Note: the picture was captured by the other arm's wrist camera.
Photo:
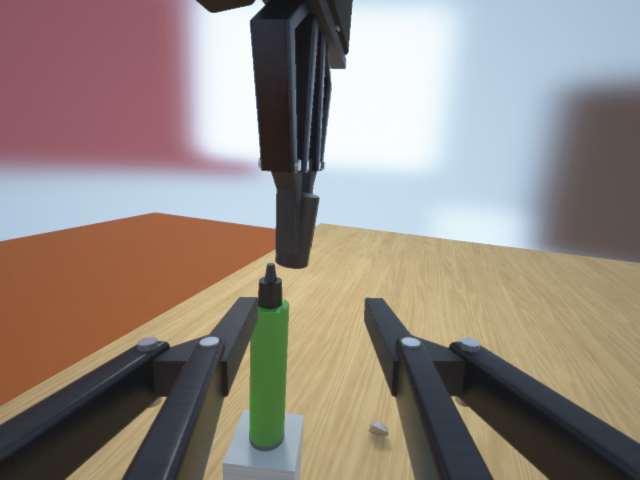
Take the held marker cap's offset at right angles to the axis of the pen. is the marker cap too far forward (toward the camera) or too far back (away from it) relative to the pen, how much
too far forward, 4 mm
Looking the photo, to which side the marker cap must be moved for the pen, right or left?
Left
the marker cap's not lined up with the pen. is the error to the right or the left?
to the right
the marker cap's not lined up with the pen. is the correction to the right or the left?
to the left
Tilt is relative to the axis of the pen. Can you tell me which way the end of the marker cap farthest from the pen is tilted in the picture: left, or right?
Right
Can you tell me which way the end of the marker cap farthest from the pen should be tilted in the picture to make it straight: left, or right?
Left
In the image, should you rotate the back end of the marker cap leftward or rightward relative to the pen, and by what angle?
Leftward, 6°
